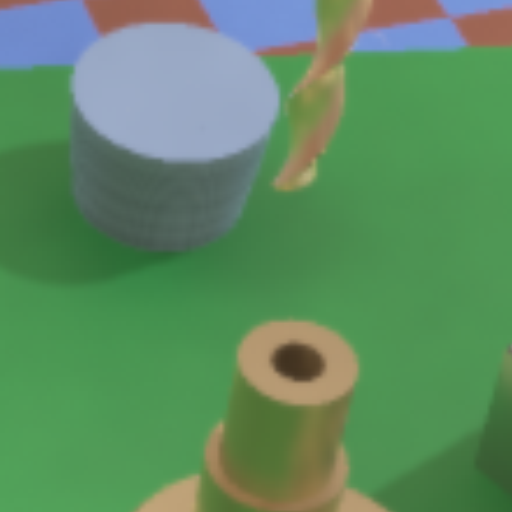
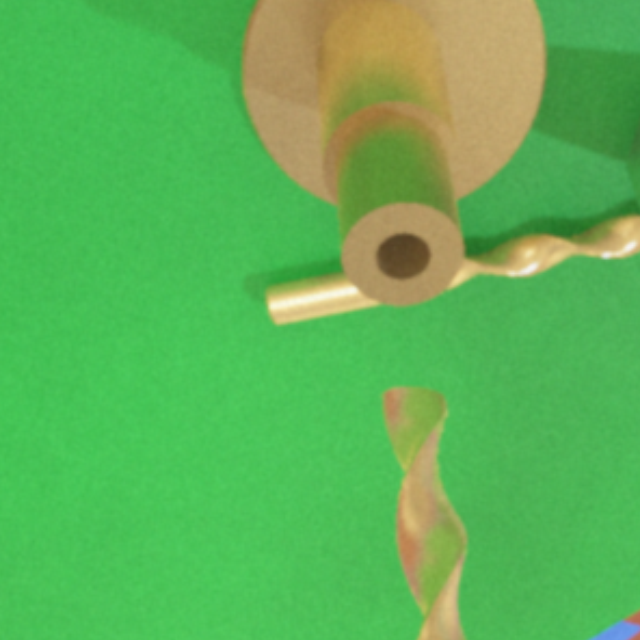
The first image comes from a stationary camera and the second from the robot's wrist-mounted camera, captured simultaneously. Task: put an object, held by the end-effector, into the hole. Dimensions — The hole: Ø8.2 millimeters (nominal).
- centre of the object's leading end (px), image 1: [295, 178]
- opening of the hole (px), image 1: [298, 362]
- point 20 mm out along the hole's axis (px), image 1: [319, 267]
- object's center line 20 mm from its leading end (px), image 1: [322, 77]
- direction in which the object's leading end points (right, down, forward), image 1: [-0.04, 0.66, 0.75]
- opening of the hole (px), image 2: [403, 256]
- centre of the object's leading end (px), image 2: [413, 397]
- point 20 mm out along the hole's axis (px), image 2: [414, 351]
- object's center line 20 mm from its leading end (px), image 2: [430, 529]
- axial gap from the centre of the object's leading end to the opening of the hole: 0.0346 m
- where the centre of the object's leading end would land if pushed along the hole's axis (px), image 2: [392, 221]
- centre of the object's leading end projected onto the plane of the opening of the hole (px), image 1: [260, 346]
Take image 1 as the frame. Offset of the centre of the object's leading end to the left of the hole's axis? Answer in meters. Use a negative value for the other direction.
0.0060
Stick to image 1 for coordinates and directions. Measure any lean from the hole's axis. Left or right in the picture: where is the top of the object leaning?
Right
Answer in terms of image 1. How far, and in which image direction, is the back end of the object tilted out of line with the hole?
2.1° to the right
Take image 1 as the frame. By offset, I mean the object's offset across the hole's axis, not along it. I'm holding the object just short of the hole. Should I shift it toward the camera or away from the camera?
I should shift it toward the camera.
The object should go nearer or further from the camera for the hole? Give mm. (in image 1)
Nearer, 1.8 mm.
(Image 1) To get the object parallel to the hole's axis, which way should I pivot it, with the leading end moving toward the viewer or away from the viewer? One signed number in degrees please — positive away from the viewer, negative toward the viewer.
-0.5
